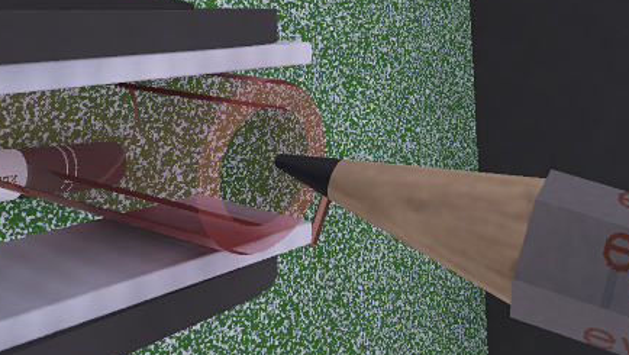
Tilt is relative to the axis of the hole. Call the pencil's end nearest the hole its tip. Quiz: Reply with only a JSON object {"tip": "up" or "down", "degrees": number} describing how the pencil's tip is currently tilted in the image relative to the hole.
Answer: {"tip": "up", "degrees": 6}
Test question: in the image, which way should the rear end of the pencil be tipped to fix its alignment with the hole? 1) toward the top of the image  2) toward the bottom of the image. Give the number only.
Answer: 1
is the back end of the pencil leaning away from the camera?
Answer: yes
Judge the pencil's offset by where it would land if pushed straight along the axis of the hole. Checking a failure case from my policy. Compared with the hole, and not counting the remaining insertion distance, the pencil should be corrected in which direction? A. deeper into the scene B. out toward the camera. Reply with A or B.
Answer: A
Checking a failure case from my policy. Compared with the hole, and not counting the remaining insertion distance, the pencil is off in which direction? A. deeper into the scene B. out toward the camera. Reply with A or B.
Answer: B
